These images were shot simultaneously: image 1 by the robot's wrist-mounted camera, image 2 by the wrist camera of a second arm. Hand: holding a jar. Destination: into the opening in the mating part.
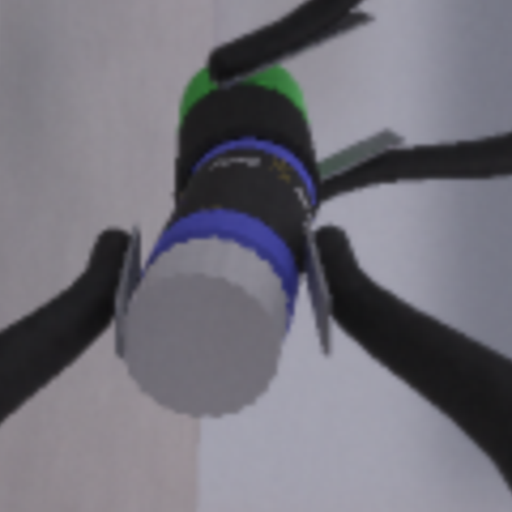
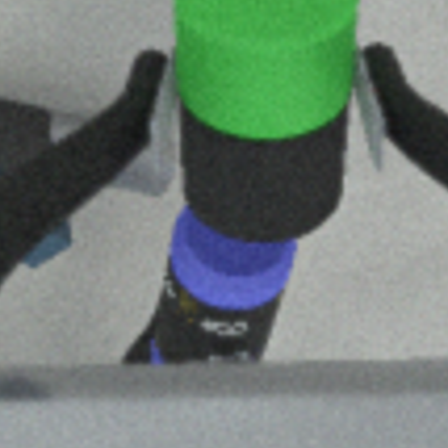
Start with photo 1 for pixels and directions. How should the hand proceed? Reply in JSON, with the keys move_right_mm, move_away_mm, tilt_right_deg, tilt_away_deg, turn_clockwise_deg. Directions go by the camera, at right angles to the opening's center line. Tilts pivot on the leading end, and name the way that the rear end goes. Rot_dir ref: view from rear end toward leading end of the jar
{"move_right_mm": -0.8, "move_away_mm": 4.8, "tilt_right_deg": 8, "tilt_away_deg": 7, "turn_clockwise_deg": 0}
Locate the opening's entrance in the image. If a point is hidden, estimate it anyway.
(247,195)
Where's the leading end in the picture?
(252,196)
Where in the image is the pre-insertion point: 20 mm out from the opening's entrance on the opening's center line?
(250,245)
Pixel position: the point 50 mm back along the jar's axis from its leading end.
(209,317)
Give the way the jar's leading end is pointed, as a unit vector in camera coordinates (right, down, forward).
[0.19, -0.36, 0.91]
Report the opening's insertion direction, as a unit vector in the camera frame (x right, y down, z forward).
[0.04, -0.46, 0.89]
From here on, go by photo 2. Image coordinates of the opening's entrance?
(262,183)
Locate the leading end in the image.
(236,232)
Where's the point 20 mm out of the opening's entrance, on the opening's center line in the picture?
(261,259)
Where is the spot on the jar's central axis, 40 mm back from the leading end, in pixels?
(208,344)
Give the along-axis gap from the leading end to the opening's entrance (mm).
10.6 mm
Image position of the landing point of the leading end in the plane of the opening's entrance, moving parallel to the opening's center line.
(236,191)
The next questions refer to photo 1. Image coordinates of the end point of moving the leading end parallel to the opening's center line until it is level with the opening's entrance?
(250,171)
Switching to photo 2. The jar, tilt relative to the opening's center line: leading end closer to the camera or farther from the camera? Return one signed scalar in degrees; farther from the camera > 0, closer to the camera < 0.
-7
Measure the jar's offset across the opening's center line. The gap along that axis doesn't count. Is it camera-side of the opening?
Yes.
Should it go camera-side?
No.
